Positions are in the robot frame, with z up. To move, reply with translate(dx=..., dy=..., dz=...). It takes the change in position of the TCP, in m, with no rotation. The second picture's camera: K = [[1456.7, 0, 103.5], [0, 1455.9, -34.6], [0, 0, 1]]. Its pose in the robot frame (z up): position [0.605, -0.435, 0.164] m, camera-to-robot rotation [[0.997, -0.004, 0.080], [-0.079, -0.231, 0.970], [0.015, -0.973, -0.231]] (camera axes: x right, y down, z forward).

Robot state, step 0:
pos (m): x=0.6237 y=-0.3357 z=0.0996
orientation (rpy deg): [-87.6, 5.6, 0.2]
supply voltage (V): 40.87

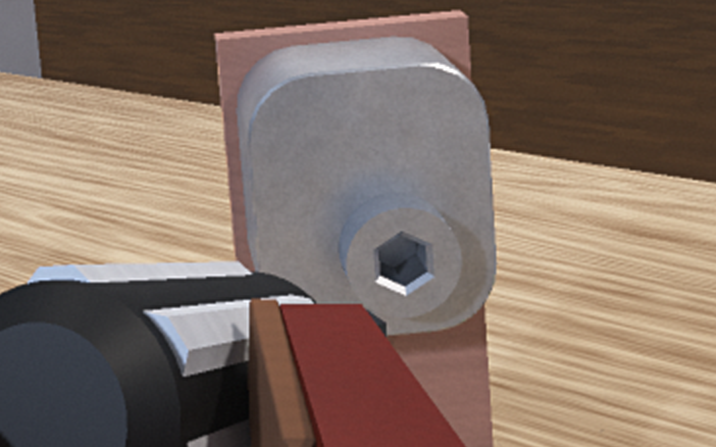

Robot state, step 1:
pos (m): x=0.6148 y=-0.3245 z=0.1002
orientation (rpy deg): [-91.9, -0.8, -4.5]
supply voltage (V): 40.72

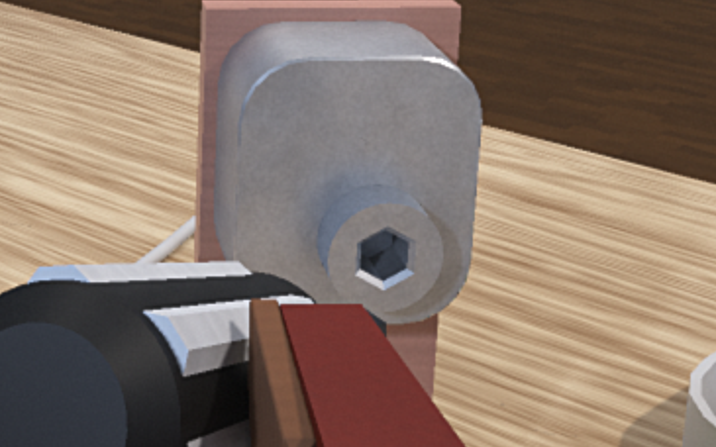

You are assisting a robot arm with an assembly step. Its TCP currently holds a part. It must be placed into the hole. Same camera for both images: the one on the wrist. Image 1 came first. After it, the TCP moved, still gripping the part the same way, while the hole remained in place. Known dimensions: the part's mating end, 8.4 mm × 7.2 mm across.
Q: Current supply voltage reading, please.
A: 40.72 V
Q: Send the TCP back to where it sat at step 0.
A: translate(dx=0.0089, dy=-0.0112, dz=-0.0006)
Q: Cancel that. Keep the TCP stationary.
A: translate(dx=0.0000, dy=0.0000, dz=0.0000)
